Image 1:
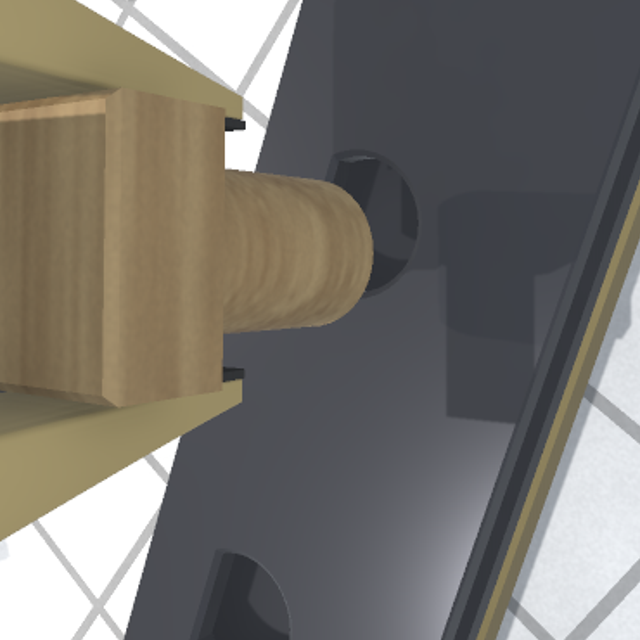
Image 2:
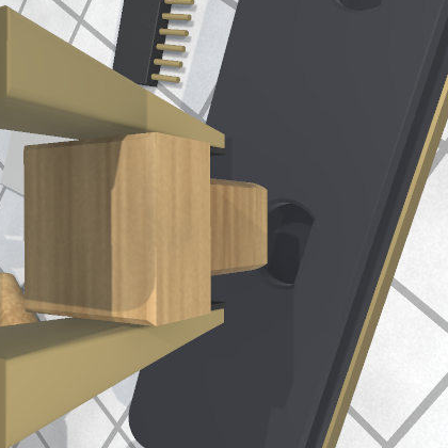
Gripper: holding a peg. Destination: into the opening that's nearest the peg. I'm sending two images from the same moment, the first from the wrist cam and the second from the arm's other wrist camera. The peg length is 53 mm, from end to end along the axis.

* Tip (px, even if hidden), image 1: (314, 253)
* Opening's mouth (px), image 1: (352, 224)
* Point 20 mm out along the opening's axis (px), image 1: (281, 220)
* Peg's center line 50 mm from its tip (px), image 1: (32, 247)
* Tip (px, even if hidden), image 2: (247, 226)
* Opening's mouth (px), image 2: (281, 244)
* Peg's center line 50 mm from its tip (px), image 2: (93, 228)
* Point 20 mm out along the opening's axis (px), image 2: (236, 245)
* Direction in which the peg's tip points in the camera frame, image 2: [0.52, -0.01, 0.85]
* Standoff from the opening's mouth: 0.0136 m
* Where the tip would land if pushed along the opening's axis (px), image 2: (276, 226)
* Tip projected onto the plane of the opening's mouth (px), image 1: (361, 252)
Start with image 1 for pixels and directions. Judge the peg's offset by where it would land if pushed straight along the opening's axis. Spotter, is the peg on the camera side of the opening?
Yes
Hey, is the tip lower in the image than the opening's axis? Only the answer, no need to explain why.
Yes
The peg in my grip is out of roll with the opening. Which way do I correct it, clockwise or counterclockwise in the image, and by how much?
Clockwise, by 19°.
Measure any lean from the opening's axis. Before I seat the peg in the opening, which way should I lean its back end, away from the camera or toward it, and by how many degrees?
Toward the camera, by 3 degrees.
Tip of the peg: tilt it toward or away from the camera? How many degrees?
Away, 3°
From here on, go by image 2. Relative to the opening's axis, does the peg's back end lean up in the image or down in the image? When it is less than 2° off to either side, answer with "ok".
ok
